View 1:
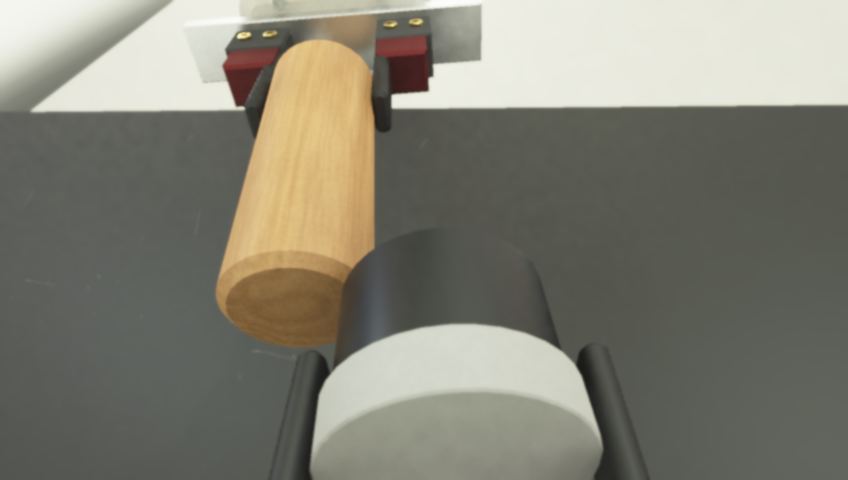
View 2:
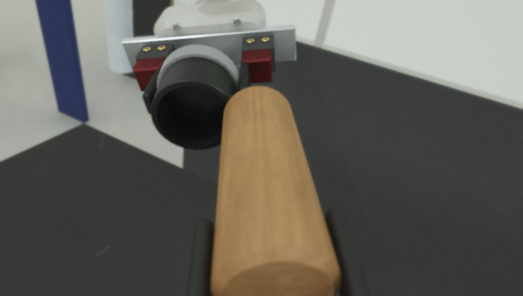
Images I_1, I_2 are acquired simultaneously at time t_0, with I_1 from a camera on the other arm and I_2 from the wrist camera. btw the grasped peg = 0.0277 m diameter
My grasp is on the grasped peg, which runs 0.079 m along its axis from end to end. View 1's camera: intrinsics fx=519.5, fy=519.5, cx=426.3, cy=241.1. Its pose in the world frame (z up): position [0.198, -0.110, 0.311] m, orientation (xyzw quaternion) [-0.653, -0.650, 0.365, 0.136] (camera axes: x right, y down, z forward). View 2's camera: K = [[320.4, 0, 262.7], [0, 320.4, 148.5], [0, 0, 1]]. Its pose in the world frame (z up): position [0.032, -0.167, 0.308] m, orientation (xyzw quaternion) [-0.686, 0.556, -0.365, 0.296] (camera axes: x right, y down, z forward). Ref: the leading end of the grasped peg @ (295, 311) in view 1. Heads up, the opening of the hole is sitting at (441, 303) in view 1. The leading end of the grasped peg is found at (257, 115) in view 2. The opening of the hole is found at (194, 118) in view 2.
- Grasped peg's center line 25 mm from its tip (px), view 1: (308, 214)
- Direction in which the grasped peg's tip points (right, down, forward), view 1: [0.07, 0.72, -0.69]
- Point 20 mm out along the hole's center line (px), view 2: (188, 150)
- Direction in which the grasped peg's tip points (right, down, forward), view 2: [-0.07, -0.56, 0.82]
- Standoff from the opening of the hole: 1.4 mm
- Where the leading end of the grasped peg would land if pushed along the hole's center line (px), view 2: (257, 113)
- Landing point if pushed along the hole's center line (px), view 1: (294, 317)

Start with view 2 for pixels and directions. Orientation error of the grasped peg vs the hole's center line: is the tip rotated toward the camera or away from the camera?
Away

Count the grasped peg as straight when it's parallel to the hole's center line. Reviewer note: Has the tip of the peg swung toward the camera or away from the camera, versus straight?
The tip has swung 6° away from the camera.

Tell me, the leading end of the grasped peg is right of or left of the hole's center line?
Right

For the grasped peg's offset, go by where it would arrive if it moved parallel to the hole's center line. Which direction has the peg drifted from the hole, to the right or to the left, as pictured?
It has drifted to the right.

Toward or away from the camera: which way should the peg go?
Away from the camera

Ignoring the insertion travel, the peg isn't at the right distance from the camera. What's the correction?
Move it farther from the camera.

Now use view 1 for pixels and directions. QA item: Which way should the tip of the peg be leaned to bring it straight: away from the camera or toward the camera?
The tip should be leaned 6° toward the camera.

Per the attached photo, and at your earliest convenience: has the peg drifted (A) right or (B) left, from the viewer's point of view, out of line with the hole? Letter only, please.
B

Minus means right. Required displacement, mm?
-25.6 mm
